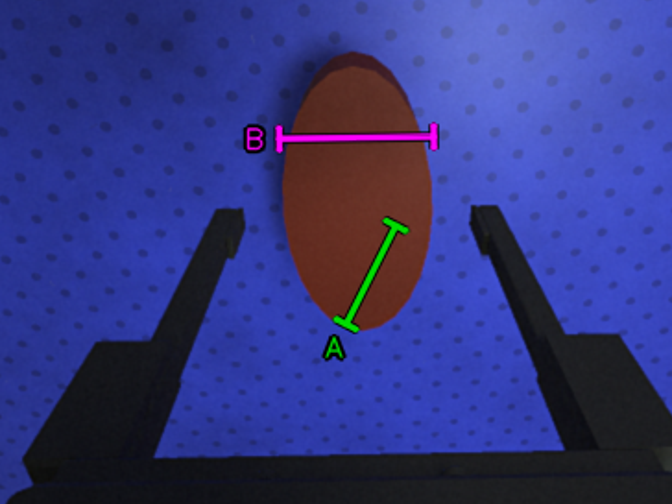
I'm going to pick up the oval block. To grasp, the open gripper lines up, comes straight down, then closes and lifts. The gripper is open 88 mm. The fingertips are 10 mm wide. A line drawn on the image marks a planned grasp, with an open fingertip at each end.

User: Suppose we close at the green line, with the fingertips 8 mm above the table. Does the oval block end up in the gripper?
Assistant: No.
